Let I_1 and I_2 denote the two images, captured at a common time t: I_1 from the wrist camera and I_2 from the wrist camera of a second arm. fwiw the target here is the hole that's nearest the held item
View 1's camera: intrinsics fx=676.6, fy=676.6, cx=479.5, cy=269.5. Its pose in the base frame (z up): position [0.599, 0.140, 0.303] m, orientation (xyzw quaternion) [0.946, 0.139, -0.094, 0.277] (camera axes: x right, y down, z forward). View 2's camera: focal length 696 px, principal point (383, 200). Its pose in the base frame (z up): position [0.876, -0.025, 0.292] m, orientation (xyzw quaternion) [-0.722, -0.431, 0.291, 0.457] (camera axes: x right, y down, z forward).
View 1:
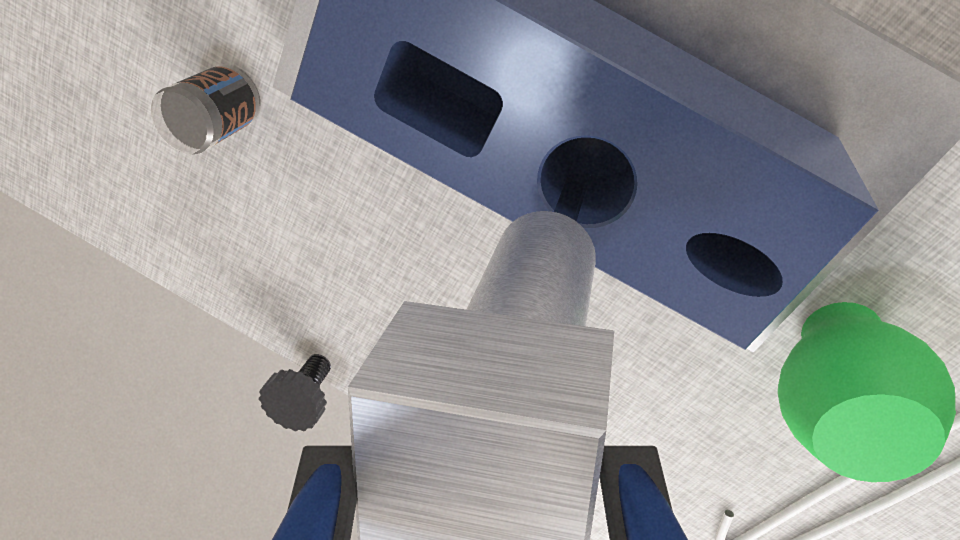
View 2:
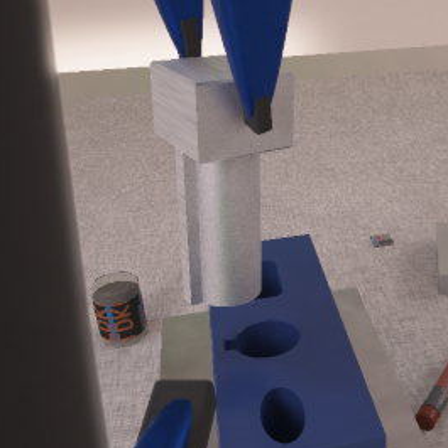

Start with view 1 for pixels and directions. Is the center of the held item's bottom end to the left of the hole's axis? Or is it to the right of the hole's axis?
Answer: left
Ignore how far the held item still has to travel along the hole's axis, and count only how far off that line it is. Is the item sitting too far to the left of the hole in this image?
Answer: Yes
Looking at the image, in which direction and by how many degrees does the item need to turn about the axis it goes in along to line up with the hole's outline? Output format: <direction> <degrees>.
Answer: clockwise 24
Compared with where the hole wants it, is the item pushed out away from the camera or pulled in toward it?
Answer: Pushed out
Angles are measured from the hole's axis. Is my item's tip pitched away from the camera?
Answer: Yes.
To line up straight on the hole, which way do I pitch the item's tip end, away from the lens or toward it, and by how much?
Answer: Toward the lens, 5°
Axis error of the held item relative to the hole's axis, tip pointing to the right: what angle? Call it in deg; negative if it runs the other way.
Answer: -1
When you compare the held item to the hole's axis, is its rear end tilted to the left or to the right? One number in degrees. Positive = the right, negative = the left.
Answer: 1
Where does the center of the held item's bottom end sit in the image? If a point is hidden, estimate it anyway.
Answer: (545, 257)
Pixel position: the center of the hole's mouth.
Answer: (586, 183)
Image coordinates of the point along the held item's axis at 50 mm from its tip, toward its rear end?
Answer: (519, 343)
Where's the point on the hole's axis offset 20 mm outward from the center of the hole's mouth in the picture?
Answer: (578, 209)
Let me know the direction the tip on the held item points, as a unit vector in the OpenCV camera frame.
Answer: [0.21, -0.43, 0.88]
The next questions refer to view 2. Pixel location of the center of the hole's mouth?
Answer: (267, 337)
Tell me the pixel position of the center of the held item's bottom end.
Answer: (228, 289)
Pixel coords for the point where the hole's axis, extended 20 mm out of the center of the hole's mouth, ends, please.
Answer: (263, 301)
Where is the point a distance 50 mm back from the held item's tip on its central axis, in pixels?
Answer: (225, 189)
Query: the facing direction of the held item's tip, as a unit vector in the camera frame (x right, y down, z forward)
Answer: [-0.06, 0.92, 0.39]
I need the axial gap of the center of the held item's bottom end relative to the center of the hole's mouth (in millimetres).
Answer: 28.8 mm
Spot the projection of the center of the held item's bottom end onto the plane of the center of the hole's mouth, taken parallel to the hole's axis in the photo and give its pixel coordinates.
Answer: (235, 340)
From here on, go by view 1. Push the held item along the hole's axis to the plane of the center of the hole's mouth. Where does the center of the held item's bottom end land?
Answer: (560, 216)
